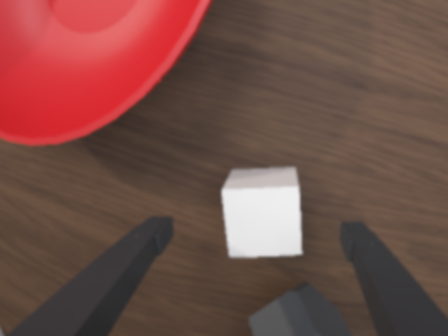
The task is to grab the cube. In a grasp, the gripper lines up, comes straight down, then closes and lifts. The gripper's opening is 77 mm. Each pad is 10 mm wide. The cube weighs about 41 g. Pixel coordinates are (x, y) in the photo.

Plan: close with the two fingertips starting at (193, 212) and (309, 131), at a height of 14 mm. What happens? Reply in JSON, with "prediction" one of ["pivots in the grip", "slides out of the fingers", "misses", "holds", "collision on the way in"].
{"prediction": "slides out of the fingers"}
